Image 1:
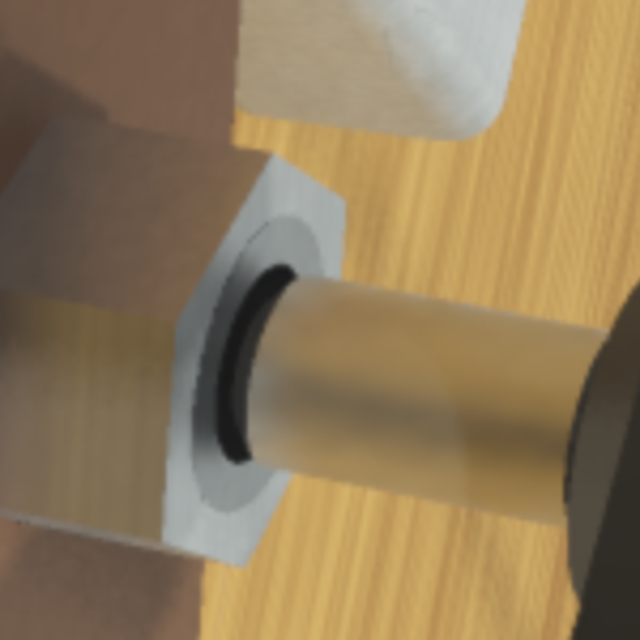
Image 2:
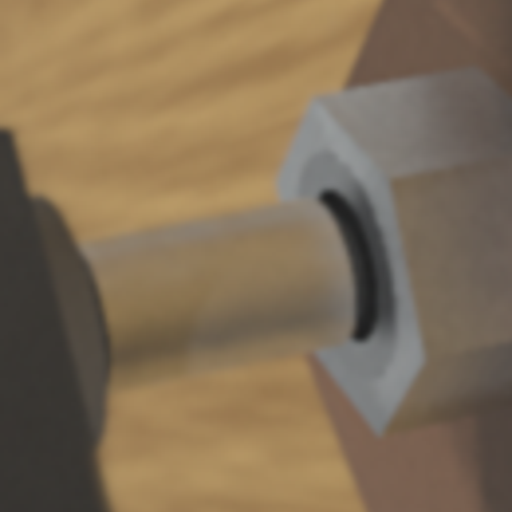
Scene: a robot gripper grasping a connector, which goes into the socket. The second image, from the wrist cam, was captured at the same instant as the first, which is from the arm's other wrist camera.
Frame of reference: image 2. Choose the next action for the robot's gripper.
It's lined up and straight, so push it straight in.

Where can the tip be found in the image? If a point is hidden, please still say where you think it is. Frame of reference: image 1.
(263, 365)

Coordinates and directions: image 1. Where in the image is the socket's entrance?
(259, 362)

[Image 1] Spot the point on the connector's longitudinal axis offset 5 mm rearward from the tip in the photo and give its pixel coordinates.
(426, 397)

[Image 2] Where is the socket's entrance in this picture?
(345, 265)

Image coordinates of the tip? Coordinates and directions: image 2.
(342, 266)

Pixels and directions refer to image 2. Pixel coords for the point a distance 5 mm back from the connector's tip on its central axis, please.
(217, 292)

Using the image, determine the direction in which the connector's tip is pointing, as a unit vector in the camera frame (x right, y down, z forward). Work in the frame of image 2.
[0.96, -0.13, 0.27]

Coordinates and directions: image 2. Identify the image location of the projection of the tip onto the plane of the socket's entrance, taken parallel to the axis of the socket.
(346, 266)

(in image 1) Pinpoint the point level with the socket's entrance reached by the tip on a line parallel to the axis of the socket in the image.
(258, 364)

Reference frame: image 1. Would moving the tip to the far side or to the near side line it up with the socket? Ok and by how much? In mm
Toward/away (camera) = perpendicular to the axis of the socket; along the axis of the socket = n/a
0 mm
